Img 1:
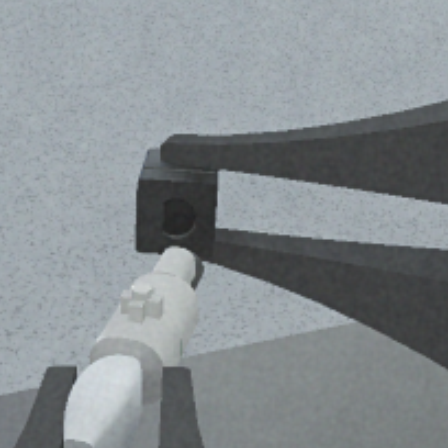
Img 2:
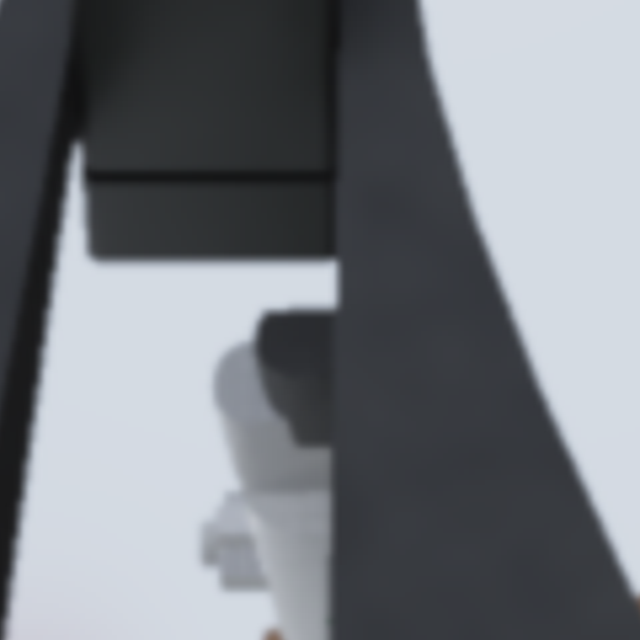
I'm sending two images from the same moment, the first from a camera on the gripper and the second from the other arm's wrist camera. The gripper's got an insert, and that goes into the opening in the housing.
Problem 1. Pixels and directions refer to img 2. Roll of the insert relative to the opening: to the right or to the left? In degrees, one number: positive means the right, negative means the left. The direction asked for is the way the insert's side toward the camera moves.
-2
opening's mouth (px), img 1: [175, 218]
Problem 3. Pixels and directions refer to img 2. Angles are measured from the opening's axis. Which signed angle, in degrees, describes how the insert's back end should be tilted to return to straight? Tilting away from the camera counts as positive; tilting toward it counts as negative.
-13°
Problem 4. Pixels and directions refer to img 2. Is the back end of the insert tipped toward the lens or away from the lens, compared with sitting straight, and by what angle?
Away from the lens, 13°
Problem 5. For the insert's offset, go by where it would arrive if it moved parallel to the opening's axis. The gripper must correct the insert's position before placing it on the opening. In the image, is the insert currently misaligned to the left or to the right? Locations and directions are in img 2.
To the right
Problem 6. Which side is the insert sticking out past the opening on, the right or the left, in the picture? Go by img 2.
right
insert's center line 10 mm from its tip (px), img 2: [321, 409]
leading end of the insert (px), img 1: [186, 266]
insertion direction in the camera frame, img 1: [0.03, -0.37, 0.93]
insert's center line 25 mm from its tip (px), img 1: [149, 333]
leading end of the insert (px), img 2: [304, 332]
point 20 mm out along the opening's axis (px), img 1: [169, 256]
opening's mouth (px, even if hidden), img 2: [221, 178]
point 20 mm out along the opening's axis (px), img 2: [228, 388]
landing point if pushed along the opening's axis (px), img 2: [302, 209]
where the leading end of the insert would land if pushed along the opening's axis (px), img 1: [189, 244]
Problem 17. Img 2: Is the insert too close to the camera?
Yes.
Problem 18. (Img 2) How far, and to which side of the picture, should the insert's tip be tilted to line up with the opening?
7° to the right
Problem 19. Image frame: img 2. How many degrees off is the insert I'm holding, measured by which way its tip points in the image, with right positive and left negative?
-7°
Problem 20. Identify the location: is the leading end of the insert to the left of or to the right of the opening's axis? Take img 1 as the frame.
right
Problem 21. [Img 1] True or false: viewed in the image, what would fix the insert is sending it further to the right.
False
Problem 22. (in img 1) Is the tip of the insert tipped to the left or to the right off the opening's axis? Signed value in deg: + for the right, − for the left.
+12
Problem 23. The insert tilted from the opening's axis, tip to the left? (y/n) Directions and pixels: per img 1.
no
